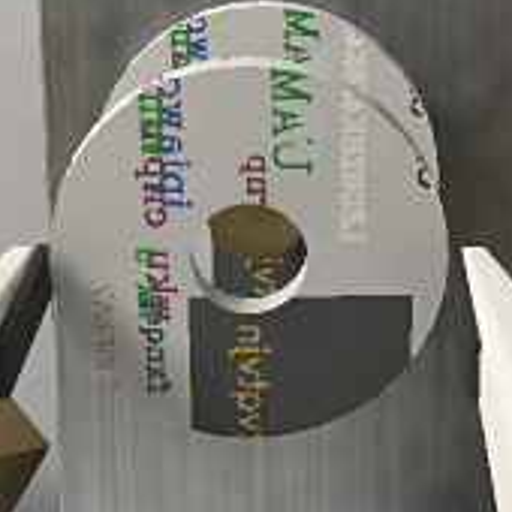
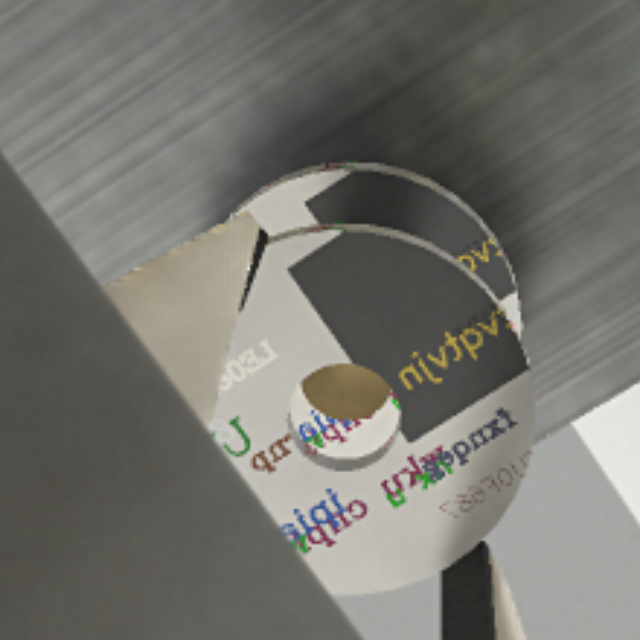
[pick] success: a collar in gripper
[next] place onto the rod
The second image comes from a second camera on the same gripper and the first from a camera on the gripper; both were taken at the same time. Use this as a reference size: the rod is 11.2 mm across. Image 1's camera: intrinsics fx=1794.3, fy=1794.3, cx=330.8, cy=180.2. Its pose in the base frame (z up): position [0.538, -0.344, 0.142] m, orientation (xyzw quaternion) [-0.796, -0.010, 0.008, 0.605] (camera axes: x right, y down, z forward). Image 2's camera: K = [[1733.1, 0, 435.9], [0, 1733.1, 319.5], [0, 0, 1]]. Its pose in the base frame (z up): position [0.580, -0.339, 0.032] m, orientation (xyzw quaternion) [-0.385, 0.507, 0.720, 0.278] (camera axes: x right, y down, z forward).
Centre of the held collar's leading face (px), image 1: [249, 245]
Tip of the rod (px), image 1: [255, 214]
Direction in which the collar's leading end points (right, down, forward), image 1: [-0.02, -0.33, 0.94]
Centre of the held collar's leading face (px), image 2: [345, 406]
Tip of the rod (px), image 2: [346, 377]
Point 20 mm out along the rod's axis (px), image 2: [335, 444]
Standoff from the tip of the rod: 9.8 mm
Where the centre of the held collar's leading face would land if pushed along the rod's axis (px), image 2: [350, 375]
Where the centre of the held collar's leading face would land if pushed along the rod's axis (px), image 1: [255, 219]
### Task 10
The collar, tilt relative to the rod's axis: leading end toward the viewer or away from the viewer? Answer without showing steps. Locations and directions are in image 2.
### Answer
Away
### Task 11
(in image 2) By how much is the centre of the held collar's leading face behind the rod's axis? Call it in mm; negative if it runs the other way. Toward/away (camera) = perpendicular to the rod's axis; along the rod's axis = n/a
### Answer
-0.3
